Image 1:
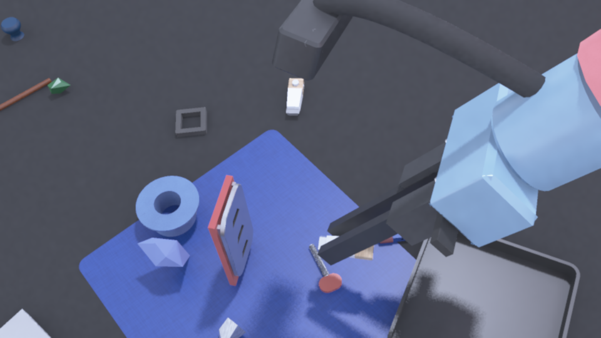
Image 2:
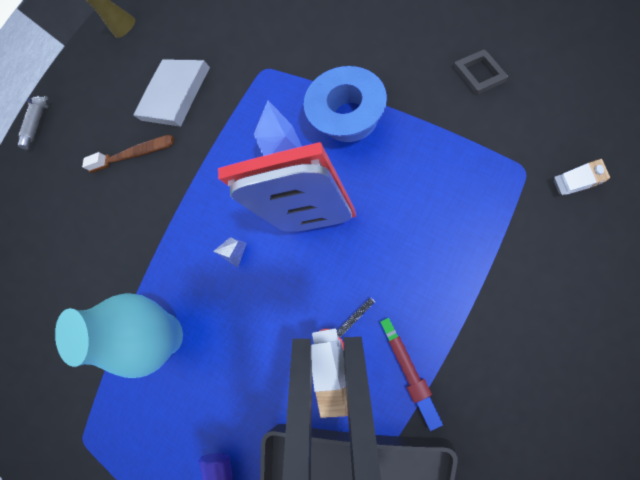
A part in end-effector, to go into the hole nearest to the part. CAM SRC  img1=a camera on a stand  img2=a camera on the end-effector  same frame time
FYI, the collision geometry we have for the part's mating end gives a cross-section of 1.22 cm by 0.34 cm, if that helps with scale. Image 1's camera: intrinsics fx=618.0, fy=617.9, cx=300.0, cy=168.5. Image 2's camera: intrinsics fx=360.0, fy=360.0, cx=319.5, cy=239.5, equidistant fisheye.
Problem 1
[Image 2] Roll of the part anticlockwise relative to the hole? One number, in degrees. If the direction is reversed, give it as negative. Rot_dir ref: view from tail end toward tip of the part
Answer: 17

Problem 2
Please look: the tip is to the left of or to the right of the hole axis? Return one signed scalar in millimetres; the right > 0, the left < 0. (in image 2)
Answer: 2.6

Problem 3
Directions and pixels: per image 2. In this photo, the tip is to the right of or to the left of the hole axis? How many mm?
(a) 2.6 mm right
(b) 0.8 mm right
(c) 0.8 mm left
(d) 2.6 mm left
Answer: a
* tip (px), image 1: (319, 243)
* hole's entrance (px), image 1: (240, 232)
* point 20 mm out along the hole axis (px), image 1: (266, 237)
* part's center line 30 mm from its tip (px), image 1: (360, 248)
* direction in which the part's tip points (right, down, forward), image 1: [-0.98, -0.10, 0.15]
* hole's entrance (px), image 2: (300, 209)
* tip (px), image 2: (322, 331)
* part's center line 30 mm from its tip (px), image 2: (335, 394)
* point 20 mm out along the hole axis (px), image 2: (305, 249)
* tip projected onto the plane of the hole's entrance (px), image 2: (306, 208)
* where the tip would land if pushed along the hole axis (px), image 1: (241, 229)
